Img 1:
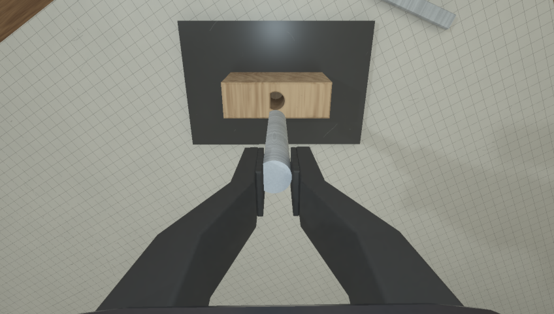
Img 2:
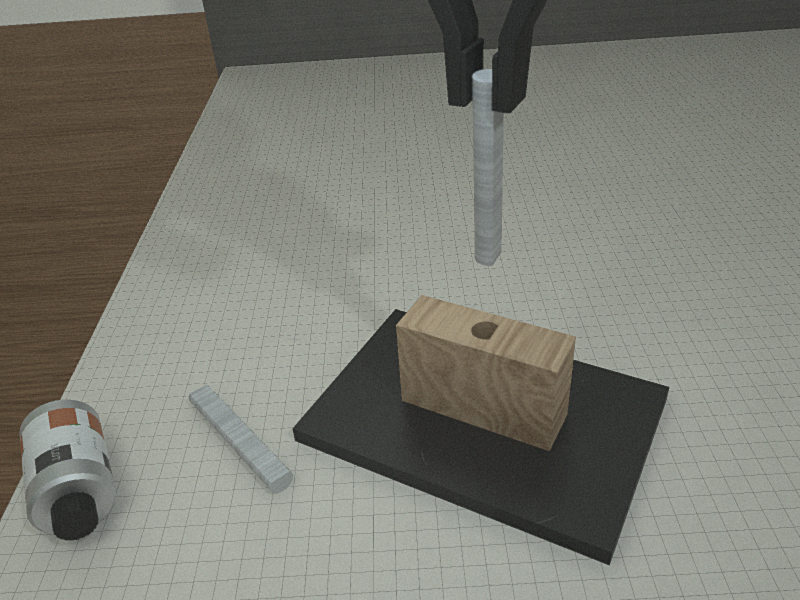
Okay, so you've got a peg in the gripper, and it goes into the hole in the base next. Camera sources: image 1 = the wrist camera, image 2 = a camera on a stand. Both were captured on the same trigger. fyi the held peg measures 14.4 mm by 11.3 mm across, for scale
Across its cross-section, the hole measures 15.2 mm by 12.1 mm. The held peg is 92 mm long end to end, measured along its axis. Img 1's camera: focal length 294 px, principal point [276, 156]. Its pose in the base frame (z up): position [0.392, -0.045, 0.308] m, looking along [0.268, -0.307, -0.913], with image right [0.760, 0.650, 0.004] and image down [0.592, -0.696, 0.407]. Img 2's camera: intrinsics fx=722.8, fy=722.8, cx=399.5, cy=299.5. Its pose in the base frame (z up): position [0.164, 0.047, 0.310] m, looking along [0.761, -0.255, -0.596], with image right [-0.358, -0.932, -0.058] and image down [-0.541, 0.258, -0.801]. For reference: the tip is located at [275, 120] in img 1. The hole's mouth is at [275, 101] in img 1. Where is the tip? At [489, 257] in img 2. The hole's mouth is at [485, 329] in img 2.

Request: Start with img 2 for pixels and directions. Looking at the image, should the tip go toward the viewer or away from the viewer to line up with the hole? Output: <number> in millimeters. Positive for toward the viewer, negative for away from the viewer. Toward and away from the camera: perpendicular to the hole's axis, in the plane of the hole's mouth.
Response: 3
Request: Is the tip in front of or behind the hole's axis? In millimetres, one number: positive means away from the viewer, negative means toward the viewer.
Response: 3
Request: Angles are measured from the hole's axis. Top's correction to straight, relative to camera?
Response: 2.8° away from the camera.
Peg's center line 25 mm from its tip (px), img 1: [275, 130]
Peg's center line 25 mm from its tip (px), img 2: [489, 214]
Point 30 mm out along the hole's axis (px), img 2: [486, 282]
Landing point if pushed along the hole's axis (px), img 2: [488, 326]
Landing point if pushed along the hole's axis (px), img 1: [275, 104]
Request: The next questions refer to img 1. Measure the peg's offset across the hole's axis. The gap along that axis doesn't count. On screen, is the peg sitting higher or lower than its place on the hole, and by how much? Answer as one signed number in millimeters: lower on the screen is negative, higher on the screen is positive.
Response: -3 mm
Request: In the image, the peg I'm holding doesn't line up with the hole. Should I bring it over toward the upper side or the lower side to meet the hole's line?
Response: upper
